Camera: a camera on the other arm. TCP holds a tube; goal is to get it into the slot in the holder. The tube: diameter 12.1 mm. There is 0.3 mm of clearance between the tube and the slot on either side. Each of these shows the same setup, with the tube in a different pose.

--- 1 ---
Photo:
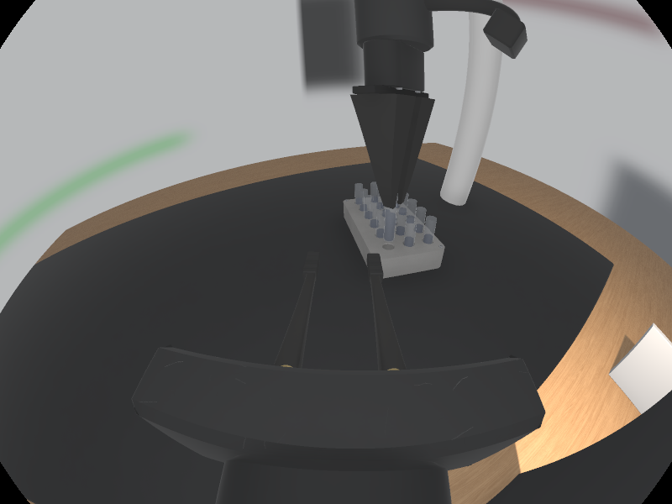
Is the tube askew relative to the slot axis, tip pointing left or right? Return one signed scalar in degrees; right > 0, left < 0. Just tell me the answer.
0

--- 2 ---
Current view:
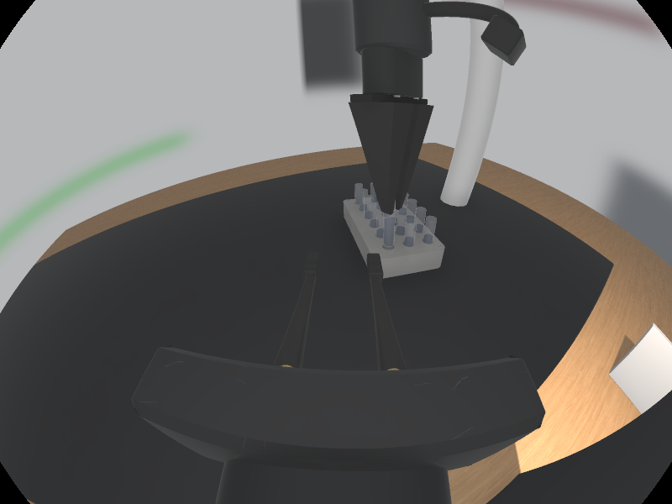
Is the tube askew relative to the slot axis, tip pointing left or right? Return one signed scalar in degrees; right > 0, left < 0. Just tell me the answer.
2

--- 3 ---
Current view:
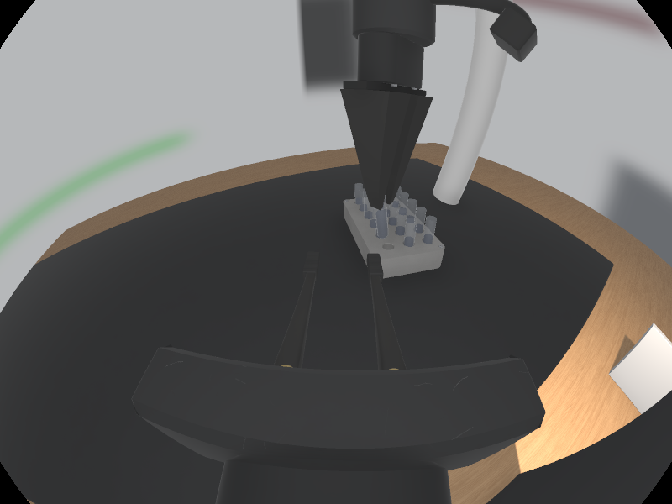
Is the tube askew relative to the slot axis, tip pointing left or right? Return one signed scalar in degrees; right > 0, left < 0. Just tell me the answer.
6
